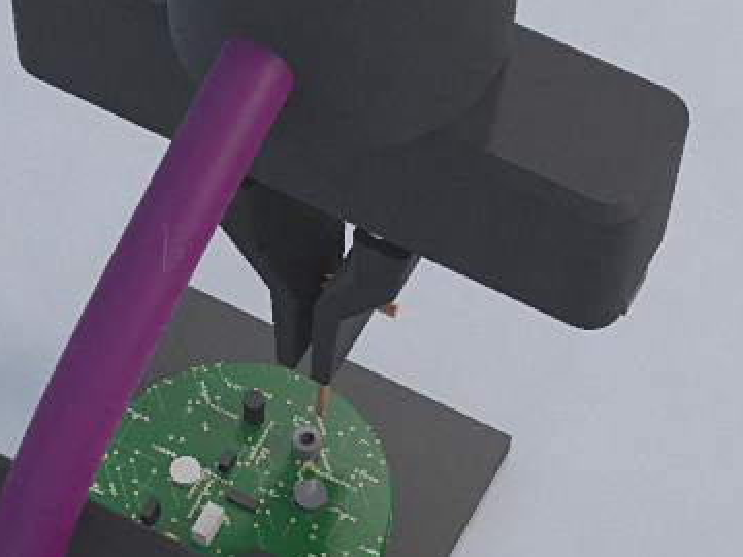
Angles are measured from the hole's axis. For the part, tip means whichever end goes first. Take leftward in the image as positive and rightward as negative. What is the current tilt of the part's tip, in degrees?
2°
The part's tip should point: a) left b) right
b
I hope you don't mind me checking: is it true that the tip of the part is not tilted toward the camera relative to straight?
No
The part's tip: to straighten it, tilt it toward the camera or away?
Away, by 9°.
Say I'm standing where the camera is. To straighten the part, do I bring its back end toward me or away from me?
Toward
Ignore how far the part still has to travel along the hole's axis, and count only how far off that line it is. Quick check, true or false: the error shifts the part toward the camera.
False
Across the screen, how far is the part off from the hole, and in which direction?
3 mm to the right
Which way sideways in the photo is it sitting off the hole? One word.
right
